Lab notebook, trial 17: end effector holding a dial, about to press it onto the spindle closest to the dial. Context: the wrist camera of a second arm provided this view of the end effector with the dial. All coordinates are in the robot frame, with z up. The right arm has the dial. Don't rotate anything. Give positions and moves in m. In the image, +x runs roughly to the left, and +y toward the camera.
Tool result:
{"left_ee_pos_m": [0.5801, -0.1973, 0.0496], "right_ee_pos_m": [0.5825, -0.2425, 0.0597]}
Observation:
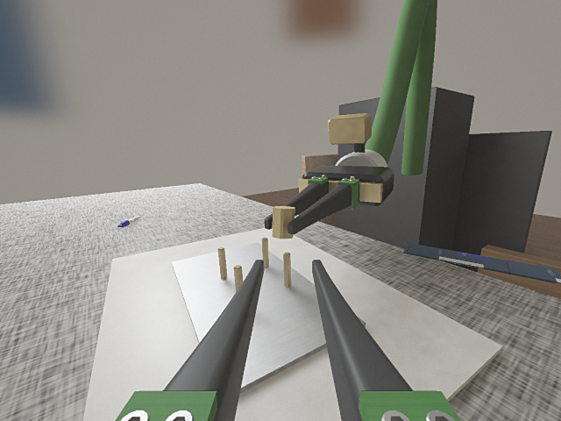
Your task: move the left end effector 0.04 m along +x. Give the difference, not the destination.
[0.0400, 0.0000, 0.0000]
